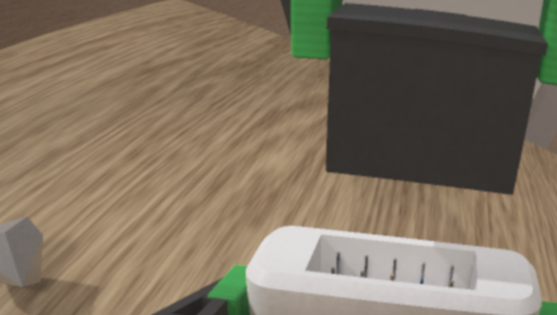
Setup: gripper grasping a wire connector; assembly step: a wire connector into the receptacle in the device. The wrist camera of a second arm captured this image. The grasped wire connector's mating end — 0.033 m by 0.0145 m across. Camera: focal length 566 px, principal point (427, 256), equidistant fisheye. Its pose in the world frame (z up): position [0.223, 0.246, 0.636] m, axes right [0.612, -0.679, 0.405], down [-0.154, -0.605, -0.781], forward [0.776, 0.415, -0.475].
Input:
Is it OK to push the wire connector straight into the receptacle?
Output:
No. Swing the wire connector's rear end 4° away from the viewer, pivoting on its leading end. Move the wire connector 3.6 mm to the left. Then slide it straight in.

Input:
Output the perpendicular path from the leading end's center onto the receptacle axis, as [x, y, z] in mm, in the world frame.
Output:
[-2.0, 2.8, -1.1]

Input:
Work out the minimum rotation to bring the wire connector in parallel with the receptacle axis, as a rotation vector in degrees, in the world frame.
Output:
[-3, 2, -1]

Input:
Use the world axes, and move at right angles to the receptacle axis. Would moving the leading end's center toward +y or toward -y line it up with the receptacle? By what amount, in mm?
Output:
+y, 2.8 mm

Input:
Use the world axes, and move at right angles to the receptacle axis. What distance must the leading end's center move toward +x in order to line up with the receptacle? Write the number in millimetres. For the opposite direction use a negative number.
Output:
-2.0

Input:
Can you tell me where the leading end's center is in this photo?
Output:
(421, 166)

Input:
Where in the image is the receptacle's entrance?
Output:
(394, 260)

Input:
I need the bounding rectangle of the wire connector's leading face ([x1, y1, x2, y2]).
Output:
[325, 141, 513, 196]

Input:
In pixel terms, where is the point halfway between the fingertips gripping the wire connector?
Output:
(435, 60)

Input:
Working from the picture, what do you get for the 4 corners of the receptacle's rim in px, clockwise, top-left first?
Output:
(320, 234), (475, 251), (477, 290), (304, 270)

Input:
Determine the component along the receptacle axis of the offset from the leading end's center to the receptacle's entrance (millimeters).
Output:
21.0 mm

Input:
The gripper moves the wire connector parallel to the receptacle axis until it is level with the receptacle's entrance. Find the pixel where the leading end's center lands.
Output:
(412, 263)

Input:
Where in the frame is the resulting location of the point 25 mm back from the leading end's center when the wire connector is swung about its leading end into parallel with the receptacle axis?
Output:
(435, 31)
